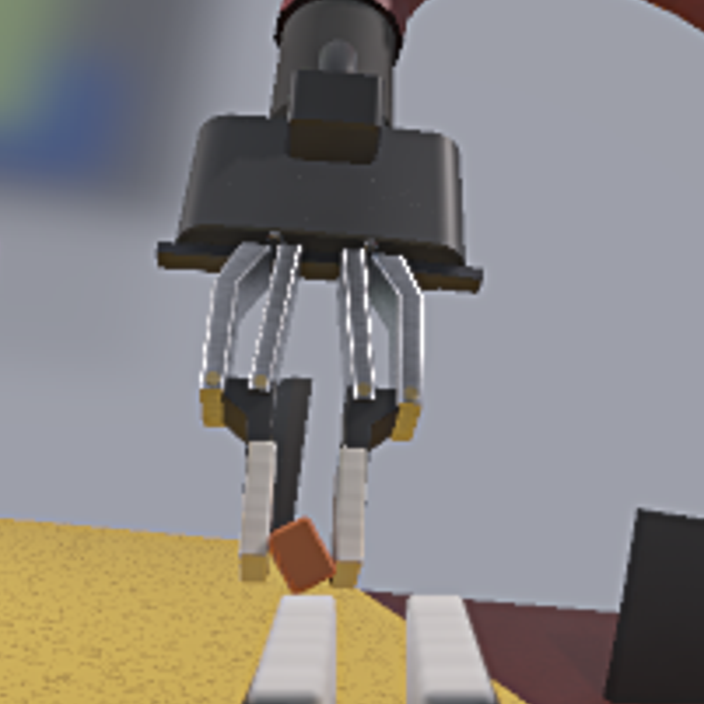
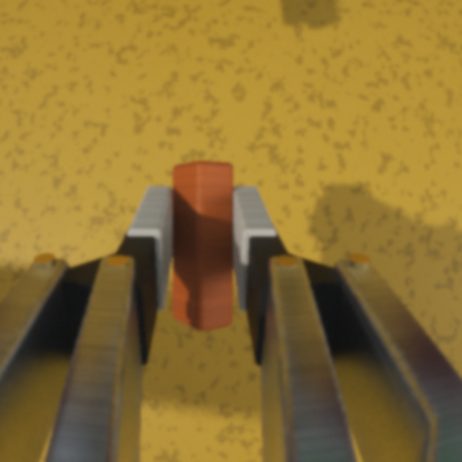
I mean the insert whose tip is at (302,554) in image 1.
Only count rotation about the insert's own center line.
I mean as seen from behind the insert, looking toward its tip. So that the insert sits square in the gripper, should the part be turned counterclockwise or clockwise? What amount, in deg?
Counterclockwise, 31 degrees

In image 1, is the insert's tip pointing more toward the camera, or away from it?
Toward
